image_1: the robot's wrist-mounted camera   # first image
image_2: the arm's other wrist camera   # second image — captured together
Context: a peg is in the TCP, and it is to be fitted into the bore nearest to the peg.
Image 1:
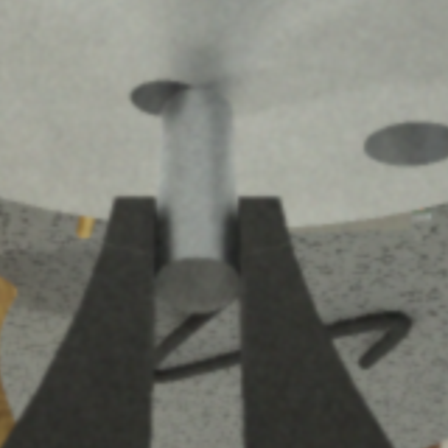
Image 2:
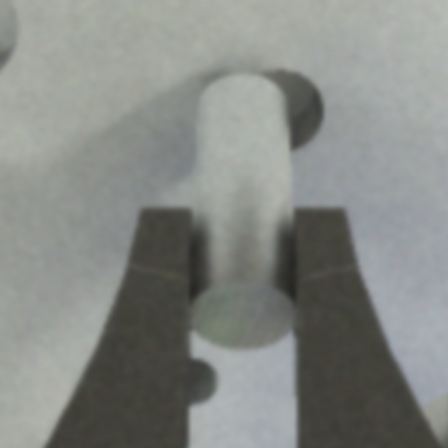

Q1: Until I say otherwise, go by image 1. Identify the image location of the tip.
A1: [197, 116]
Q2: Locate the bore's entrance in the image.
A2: [167, 99]
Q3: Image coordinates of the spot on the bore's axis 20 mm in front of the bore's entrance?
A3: [159, 217]
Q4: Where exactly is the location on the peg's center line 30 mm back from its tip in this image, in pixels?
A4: [197, 263]
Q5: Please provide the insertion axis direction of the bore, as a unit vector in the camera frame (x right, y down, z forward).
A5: [0.04, -0.90, 0.44]
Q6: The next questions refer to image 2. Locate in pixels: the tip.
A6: [242, 109]
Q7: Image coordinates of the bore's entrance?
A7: [279, 112]
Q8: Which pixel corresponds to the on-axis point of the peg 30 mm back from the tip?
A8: [242, 289]
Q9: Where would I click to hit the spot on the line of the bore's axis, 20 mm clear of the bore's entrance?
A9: [291, 173]
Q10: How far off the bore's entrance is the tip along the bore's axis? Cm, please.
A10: 0.22 cm
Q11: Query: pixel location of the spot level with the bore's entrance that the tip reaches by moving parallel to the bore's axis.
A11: [242, 103]
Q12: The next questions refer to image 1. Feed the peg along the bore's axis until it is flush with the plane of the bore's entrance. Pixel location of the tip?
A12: [197, 104]
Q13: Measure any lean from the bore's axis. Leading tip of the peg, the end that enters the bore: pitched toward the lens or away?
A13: Away
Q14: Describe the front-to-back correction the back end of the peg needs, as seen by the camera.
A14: Leaning away from the camera
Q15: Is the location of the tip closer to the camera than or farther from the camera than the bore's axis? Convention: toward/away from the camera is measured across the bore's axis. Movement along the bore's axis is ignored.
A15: farther
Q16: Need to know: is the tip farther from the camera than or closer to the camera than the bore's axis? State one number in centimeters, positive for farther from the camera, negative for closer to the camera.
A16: 0.11
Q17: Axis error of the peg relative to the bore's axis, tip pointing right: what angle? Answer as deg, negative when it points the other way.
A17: -1.4
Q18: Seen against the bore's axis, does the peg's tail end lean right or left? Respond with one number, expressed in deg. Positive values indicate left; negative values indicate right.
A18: -1.4
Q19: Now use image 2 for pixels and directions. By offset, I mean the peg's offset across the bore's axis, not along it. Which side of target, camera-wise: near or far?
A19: Near.
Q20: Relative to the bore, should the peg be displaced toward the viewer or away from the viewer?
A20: Away from the viewer
